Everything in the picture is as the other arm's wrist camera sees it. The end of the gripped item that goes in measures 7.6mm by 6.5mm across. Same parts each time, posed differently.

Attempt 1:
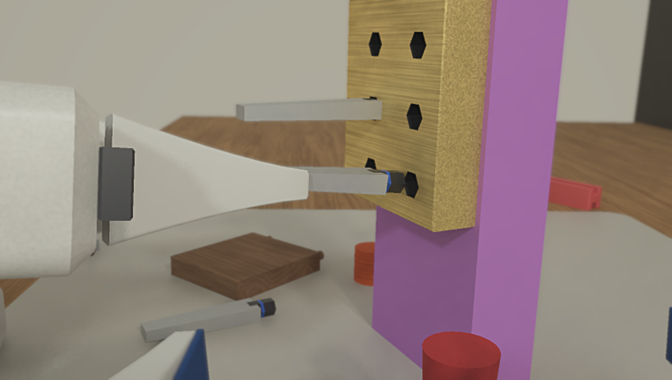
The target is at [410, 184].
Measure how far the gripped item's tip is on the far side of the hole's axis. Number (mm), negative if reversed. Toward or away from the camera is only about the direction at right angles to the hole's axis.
5.7

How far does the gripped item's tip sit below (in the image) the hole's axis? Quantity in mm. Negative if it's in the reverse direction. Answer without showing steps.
-1.2

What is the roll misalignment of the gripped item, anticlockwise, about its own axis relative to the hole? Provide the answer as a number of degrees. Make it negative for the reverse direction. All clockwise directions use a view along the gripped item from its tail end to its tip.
0
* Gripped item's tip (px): [399, 181]

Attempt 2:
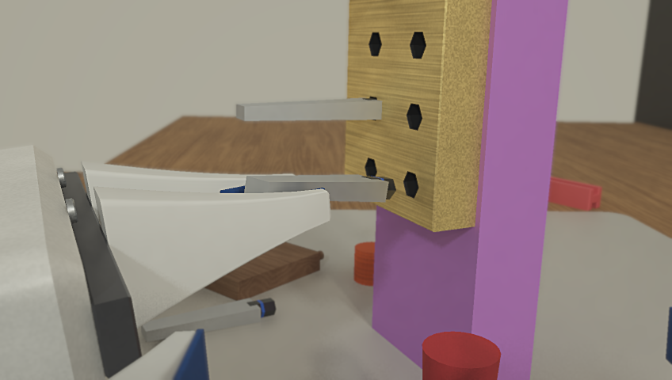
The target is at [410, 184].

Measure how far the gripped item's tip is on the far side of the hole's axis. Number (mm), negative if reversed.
4.8

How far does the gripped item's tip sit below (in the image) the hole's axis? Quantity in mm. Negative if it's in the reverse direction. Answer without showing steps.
0.4

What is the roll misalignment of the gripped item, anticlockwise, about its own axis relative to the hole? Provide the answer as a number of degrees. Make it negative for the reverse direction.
0
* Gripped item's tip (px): [387, 188]

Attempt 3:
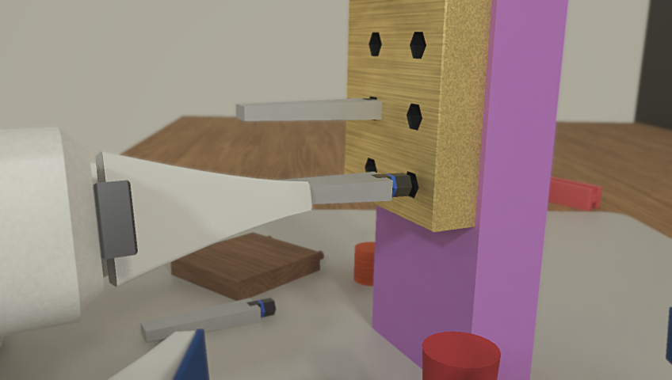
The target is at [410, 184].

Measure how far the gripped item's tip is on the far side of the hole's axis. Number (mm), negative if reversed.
-0.3

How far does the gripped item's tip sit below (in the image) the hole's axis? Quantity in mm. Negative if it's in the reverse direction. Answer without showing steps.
-0.2

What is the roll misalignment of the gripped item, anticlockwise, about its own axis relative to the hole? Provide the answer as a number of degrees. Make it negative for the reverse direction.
-1
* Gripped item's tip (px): [406, 184]

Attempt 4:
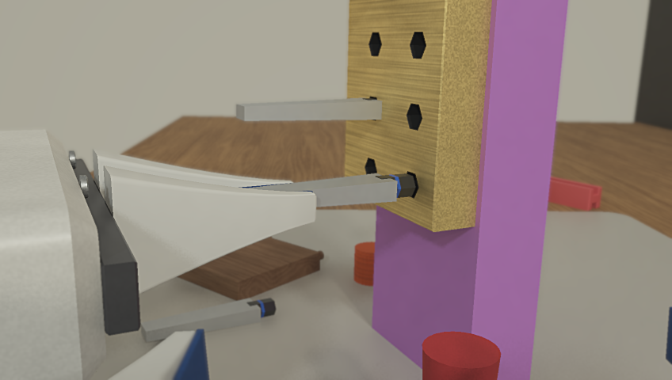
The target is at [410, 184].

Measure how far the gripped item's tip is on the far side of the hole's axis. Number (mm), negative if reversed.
0.0

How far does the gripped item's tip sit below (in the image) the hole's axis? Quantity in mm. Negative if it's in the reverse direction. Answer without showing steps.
0.0

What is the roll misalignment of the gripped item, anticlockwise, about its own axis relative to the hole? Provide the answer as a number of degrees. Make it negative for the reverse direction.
0
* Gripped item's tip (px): [409, 184]

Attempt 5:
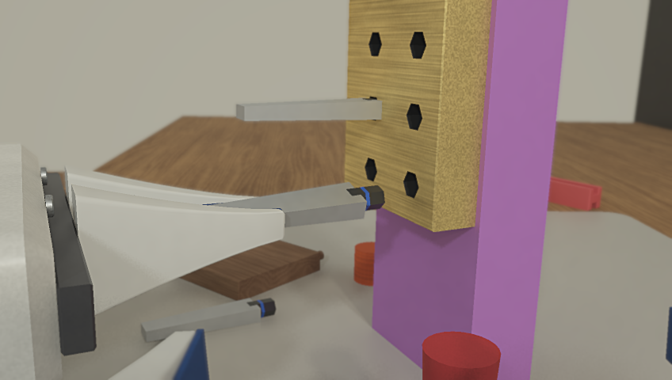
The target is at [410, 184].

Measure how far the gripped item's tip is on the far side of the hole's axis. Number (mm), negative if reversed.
6.6

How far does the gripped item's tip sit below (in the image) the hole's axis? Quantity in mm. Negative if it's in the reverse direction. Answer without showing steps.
2.8

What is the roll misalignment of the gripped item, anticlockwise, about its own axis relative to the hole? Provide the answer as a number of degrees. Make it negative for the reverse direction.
-17
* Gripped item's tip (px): [379, 196]

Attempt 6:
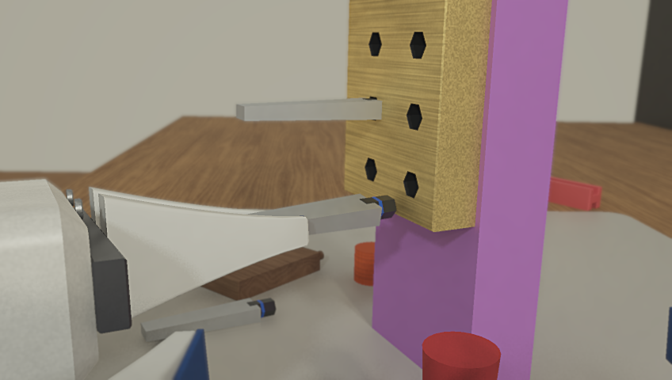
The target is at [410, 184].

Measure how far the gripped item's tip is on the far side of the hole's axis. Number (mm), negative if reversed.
10.6

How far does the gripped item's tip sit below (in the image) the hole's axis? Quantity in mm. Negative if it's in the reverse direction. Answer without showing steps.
6.1

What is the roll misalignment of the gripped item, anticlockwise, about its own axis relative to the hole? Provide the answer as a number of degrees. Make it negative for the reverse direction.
-9
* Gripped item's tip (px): [390, 206]

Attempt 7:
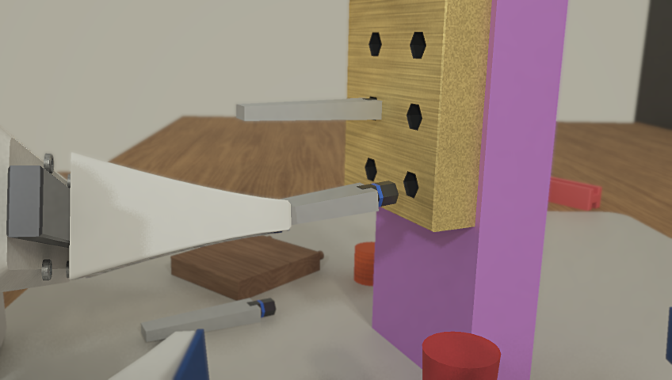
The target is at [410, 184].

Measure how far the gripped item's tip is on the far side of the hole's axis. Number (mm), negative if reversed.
0.6

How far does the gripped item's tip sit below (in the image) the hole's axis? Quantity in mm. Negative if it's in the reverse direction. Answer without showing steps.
1.7

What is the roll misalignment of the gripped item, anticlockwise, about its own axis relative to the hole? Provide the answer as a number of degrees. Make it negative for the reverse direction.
1
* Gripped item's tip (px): [393, 191]

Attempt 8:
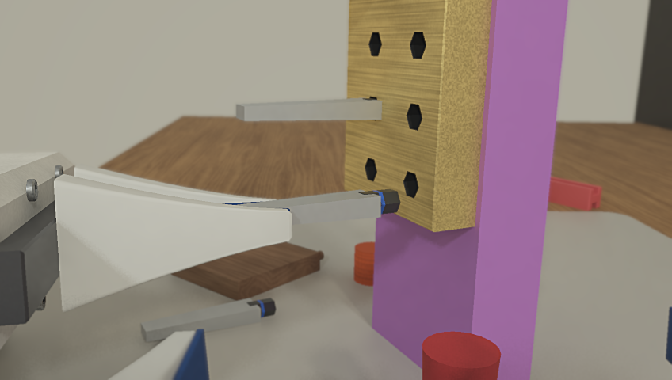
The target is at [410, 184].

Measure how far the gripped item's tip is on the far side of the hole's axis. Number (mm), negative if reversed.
-3.1

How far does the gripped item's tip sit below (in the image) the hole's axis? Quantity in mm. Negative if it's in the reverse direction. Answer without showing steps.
4.3

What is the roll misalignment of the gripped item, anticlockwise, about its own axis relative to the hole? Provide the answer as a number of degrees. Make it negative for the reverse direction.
3
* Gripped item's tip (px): [394, 200]
